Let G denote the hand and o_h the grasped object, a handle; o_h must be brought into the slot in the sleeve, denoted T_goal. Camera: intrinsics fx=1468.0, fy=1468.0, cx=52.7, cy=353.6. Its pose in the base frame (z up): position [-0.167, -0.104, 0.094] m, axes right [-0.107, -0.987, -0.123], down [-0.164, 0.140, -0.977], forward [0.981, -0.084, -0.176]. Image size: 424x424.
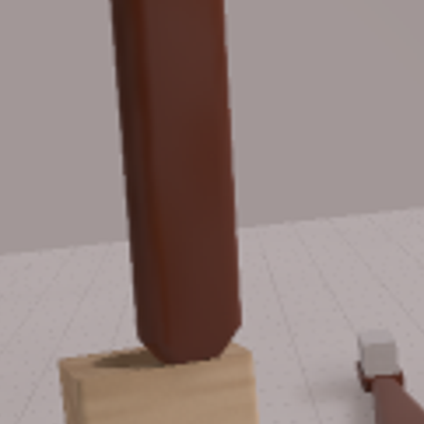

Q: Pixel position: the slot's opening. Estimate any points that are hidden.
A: (152, 356)
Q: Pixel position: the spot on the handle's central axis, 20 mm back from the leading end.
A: (182, 220)
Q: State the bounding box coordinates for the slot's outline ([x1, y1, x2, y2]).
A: [90, 344, 214, 368]
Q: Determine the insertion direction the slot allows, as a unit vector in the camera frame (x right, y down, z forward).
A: [0.12, 0.98, 0.18]
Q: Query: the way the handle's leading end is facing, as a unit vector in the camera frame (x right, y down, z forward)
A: [0.09, 0.94, 0.33]
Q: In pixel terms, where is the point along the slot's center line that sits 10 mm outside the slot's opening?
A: (144, 289)
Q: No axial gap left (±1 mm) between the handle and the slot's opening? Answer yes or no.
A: yes
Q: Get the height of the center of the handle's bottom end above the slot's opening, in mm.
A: 0.6 mm
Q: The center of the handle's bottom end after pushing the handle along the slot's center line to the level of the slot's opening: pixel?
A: (191, 360)
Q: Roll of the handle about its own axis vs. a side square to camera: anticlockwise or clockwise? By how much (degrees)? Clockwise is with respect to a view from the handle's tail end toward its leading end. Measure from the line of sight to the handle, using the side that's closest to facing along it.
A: anticlockwise, 21°
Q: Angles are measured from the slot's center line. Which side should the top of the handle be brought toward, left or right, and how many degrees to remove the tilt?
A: Left, 2°
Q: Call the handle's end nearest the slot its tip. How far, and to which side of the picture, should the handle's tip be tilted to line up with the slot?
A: 2° to the right
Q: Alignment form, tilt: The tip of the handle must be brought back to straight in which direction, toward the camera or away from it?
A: The tip must be brought back 9° toward the camera.
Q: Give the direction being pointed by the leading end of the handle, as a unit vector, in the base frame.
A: [0.16, 0.01, -0.99]
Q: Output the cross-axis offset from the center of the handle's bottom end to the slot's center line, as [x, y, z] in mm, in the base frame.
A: [7.1, 4.5, 0.0]
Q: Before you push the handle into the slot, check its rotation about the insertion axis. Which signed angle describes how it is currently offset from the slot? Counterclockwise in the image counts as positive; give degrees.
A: +8°
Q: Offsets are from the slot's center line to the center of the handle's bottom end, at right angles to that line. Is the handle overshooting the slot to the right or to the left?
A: right
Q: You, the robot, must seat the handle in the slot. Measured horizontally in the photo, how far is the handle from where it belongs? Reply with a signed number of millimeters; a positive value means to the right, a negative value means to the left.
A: +5.6 mm
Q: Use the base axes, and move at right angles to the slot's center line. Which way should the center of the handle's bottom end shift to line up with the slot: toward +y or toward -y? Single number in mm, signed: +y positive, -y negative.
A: +4.5
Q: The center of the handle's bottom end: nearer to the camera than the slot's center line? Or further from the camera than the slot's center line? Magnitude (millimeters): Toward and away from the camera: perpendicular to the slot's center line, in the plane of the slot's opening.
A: Can't tell exactly from this view: somewhere between 15.0 mm nearer and 3.0 mm nearer. A closer look or another angle would help.
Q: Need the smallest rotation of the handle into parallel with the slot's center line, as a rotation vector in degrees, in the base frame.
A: [-1, 9, 0]
